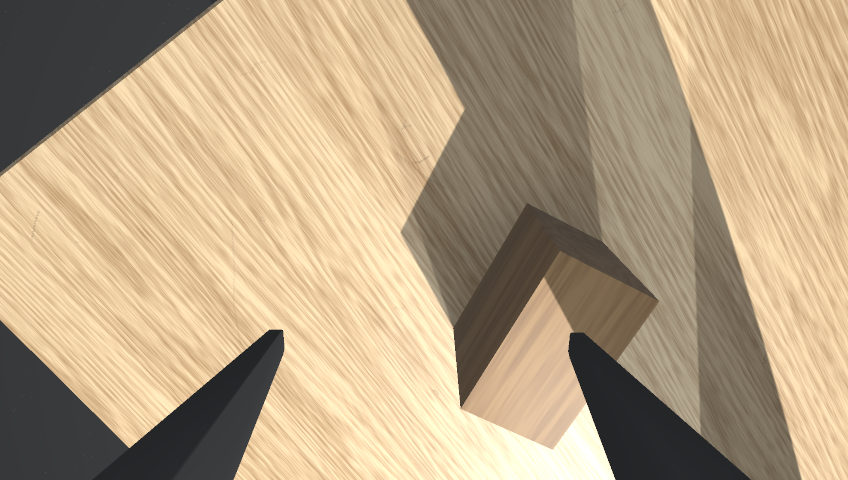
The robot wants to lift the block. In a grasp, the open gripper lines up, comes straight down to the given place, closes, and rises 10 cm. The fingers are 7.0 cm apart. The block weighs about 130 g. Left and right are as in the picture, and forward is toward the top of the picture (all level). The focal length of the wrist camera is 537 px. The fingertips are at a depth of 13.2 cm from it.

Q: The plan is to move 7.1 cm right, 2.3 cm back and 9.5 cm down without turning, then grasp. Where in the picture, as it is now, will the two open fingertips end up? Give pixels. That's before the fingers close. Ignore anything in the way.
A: (512, 279) and (677, 280)

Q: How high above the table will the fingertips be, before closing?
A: 3.5 cm

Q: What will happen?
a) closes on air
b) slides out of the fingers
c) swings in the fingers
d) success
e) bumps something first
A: e
